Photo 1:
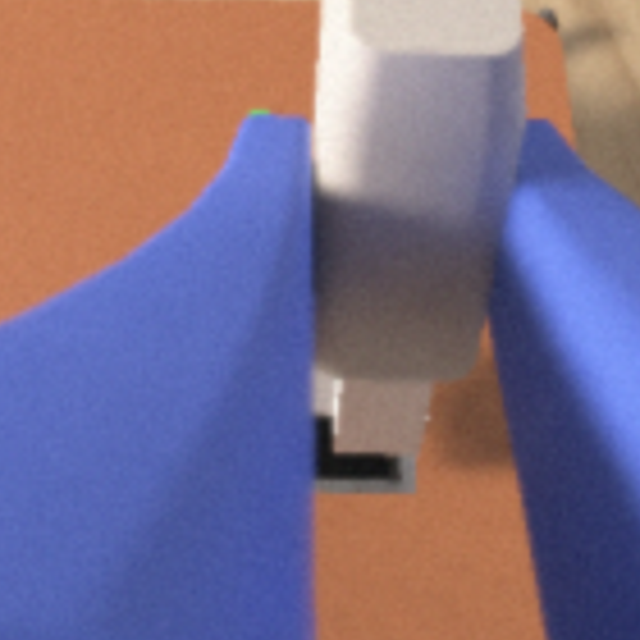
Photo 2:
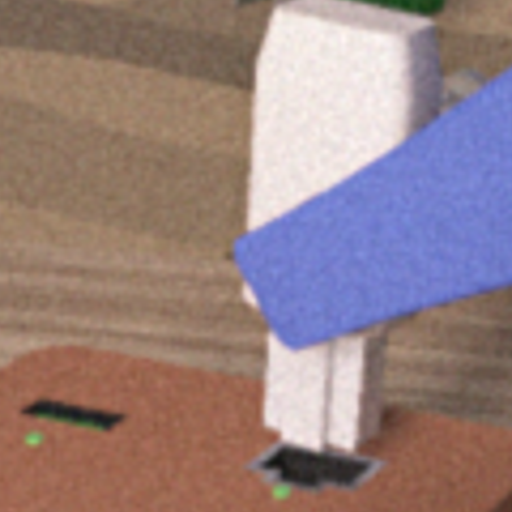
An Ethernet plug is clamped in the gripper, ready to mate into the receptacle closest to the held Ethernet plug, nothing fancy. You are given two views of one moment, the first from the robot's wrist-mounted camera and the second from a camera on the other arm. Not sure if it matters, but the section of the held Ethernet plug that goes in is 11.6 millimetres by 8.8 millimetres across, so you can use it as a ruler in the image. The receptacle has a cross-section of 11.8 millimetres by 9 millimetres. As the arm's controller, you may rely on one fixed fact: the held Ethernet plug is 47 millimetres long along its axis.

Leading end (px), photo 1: [375, 390]
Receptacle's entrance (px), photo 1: [356, 419]
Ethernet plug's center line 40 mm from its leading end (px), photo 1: [422, 41]
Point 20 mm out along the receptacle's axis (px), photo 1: [368, 253]
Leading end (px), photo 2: [321, 429]
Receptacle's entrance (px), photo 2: [315, 465]
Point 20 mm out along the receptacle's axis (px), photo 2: [313, 301]
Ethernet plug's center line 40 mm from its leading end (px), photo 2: [349, 85]
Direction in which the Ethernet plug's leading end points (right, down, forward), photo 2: [-0.11, 0.85, 0.52]
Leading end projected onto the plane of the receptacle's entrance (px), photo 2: [321, 461]
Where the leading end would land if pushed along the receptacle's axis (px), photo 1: [373, 420]
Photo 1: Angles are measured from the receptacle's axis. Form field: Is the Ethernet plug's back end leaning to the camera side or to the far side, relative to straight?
The back end leans 4.6° to the camera side.
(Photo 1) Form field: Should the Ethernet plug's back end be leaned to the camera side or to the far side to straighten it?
The back end should be leaned 4.6° to the far side.
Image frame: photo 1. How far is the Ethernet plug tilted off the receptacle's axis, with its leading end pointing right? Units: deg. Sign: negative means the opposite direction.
-1.6
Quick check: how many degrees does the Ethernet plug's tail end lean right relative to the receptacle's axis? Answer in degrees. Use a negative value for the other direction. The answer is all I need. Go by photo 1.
1.6
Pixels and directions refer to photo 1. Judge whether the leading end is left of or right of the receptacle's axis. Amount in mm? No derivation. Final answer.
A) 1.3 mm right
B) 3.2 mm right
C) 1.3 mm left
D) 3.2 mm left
A
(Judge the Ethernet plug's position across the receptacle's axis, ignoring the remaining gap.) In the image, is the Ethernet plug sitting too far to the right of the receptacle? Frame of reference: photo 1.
Yes
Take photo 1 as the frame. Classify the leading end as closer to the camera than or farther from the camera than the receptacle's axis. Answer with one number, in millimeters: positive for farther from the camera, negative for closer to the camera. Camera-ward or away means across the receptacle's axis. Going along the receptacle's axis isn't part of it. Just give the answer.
0.0
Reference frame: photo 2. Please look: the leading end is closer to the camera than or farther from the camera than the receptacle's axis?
Farther
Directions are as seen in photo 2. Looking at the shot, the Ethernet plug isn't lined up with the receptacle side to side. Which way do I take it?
Left
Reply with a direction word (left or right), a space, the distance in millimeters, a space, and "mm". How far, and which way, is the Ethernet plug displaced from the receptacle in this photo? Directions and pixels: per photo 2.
right 0.7 mm
